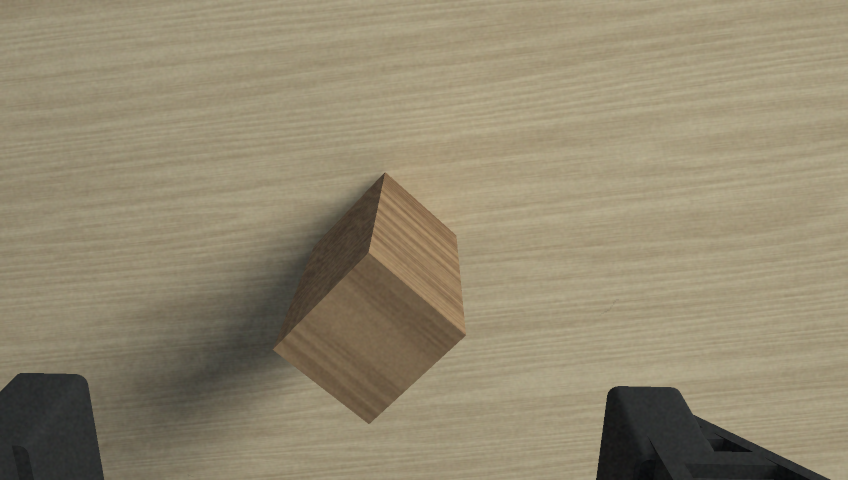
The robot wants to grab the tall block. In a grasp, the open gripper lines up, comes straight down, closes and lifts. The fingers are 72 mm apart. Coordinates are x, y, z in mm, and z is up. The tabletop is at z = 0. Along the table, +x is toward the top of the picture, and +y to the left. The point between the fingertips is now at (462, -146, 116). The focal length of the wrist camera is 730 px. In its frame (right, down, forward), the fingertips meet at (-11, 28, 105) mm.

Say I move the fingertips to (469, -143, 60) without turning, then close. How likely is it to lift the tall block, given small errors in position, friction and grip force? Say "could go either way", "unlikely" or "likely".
unlikely
